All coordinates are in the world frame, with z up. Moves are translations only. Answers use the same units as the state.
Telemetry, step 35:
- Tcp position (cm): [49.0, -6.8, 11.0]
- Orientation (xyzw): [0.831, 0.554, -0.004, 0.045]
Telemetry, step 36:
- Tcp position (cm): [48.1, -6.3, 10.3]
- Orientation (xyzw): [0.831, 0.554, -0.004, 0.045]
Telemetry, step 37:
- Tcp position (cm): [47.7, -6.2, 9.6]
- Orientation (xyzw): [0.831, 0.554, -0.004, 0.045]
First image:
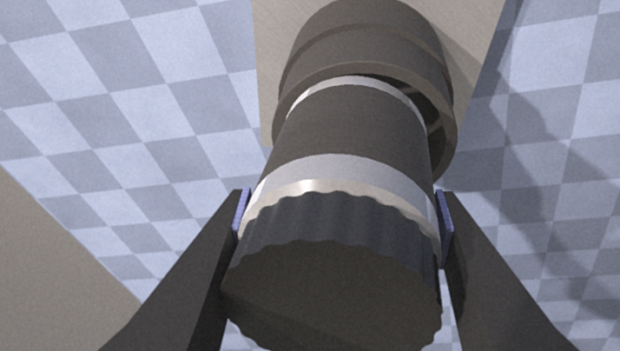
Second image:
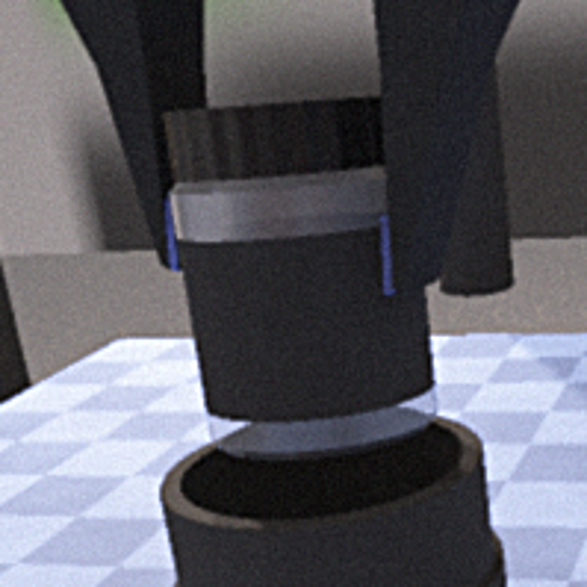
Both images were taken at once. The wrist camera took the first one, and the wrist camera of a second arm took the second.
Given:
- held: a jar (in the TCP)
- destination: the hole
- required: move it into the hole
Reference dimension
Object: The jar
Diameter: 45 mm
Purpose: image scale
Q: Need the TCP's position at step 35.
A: [49.0, -6.8, 11.0]
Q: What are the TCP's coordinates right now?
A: [47.7, -6.2, 9.6]
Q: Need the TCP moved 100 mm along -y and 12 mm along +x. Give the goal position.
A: [48.9, -16.2, 9.6]
